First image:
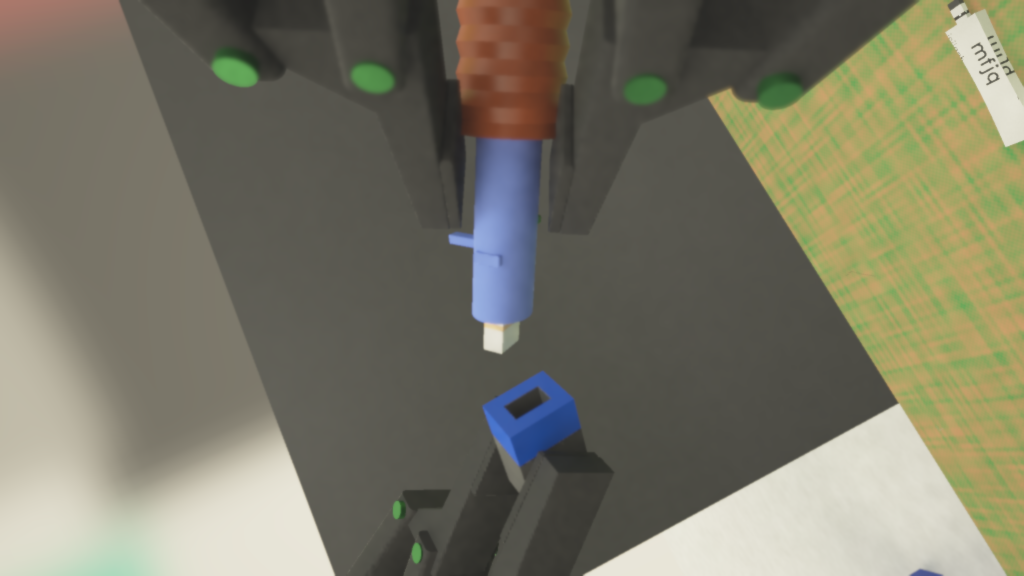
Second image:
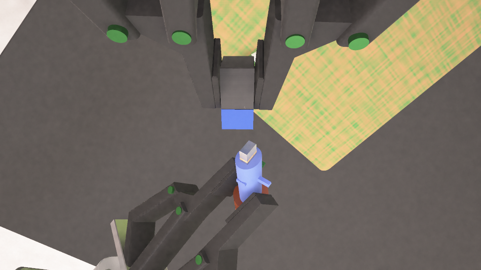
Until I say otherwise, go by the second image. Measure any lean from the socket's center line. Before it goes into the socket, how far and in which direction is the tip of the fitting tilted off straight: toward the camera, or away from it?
20° toward the camera

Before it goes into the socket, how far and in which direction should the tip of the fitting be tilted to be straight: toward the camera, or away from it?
20° away from the camera

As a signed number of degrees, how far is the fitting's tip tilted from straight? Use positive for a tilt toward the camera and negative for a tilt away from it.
+20°

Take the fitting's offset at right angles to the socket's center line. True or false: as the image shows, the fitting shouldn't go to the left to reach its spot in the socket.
False

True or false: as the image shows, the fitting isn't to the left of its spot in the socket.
True

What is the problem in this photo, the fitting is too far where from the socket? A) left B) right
B

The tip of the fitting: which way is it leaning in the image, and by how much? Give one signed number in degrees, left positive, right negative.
3°

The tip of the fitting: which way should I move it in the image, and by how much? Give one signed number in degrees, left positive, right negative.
-3°
